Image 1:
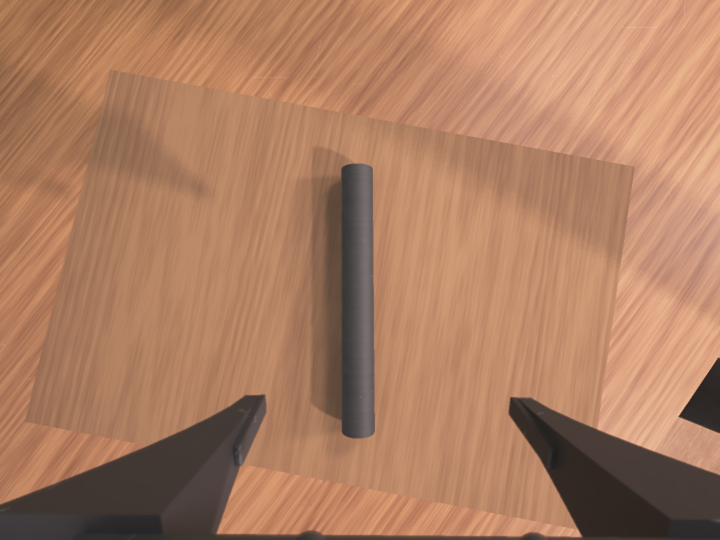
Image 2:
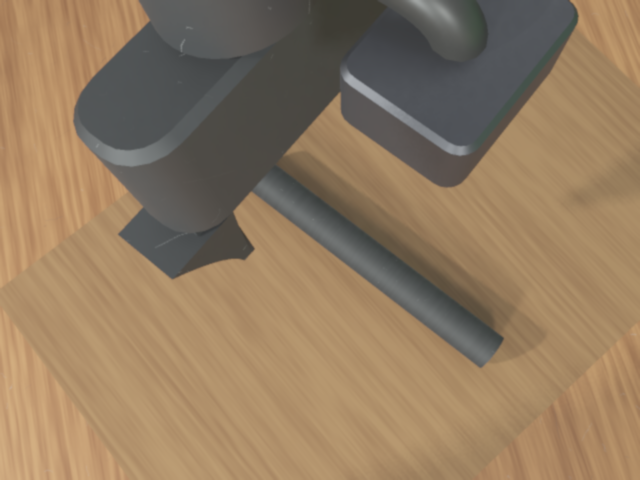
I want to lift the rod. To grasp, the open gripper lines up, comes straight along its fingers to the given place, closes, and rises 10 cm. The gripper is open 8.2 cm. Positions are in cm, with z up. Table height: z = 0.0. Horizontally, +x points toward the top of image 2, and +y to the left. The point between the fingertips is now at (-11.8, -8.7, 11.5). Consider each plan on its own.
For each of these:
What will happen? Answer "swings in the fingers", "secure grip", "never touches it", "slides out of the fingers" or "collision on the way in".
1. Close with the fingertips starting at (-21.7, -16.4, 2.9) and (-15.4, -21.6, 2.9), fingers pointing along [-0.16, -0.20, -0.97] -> never touches it
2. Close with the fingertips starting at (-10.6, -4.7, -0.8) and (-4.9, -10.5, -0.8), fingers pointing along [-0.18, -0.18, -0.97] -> collision on the way in
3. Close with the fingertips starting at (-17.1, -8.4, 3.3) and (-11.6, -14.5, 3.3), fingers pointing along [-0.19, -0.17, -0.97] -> never touches it
